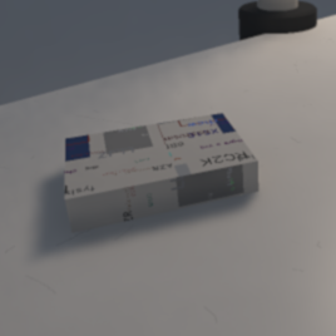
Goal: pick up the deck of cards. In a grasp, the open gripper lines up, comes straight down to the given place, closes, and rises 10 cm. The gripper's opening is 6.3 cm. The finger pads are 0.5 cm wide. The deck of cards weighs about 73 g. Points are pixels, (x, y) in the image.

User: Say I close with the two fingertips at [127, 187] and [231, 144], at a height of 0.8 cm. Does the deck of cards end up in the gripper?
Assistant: No
